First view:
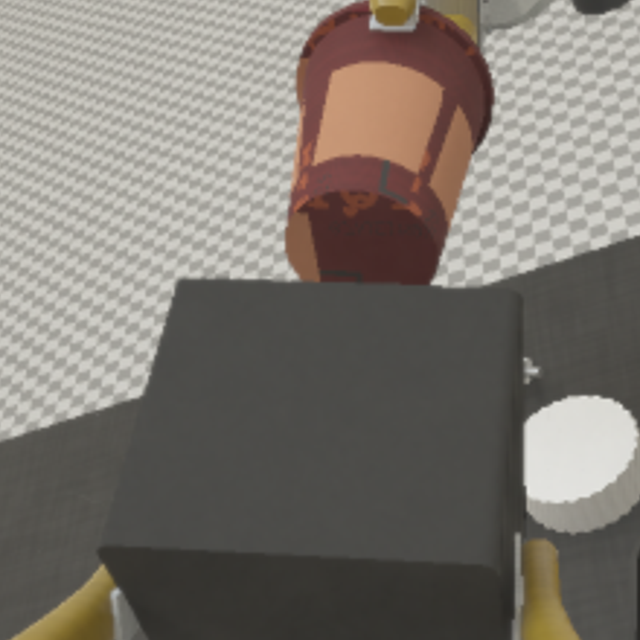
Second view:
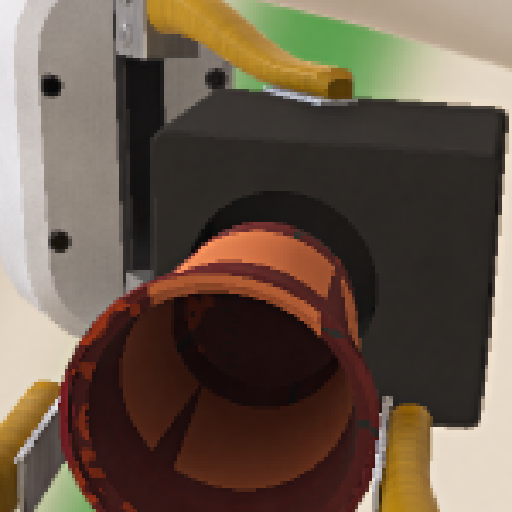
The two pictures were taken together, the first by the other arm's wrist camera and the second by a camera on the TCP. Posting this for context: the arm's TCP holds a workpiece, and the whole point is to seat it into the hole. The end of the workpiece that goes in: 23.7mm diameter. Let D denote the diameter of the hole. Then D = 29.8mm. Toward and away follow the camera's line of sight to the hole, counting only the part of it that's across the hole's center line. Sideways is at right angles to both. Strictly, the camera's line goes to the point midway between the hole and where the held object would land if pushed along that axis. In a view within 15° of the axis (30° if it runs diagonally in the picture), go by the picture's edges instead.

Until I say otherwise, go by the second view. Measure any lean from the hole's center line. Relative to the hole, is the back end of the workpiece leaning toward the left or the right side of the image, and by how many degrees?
Toward the right side, 3 degrees
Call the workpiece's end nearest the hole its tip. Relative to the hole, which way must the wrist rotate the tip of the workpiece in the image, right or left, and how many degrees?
Right, 3 degrees
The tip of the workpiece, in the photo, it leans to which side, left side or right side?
left
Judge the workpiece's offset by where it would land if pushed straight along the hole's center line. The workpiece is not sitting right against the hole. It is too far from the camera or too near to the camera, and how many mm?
Too near to the camera, by 6.3 mm.
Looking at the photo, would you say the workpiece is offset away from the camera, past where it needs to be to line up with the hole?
No
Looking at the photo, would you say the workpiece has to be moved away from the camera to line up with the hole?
Yes
